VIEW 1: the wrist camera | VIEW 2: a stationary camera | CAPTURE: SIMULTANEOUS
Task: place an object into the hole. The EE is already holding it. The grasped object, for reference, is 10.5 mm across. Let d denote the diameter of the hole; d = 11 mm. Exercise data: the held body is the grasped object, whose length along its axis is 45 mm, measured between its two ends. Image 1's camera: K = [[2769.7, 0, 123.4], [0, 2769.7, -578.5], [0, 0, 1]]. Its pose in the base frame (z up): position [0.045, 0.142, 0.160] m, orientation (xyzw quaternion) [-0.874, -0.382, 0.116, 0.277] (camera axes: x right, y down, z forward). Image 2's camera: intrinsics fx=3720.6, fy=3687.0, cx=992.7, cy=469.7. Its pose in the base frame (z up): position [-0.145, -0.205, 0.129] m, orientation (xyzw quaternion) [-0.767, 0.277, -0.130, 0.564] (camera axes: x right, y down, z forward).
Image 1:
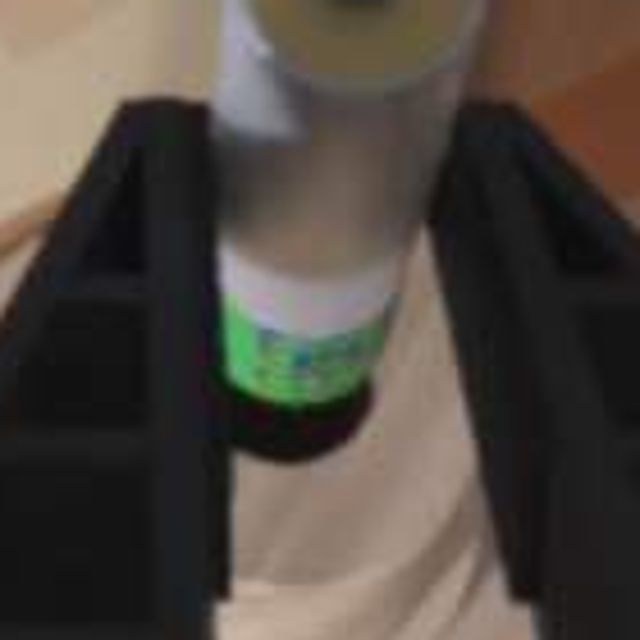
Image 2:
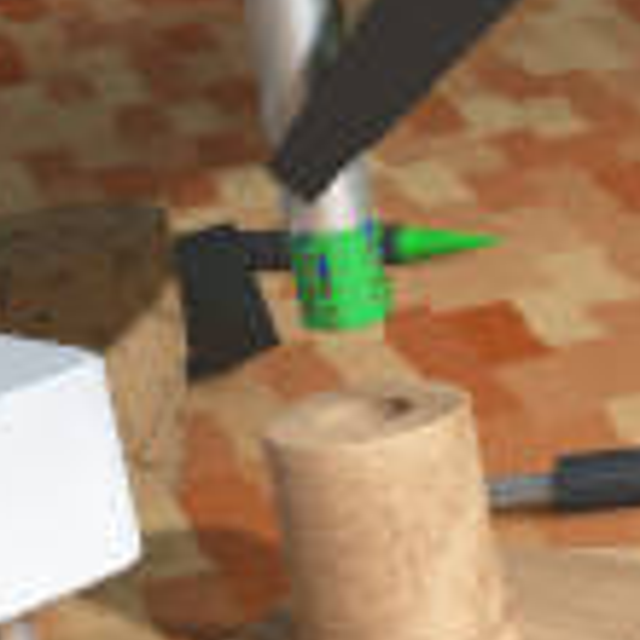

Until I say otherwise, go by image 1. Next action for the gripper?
It's lined up and straight, so guide it straight in.

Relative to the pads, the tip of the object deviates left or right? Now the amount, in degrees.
0 degrees

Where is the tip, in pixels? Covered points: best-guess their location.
(294, 304)

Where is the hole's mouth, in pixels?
(283, 365)

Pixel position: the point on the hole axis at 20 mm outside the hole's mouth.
(304, 249)

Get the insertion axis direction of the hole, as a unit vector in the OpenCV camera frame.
[-0.01, 0.57, 0.82]

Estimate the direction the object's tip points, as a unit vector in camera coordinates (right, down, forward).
[-0.01, 0.57, 0.82]

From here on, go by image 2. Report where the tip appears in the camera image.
(348, 320)

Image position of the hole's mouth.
(364, 412)

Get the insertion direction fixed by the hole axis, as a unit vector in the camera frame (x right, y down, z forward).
[0.11, 0.94, 0.33]

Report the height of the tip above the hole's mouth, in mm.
11 mm

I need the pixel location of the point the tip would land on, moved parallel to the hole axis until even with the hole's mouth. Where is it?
(365, 412)

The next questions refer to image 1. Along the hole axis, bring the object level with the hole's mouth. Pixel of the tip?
(283, 366)
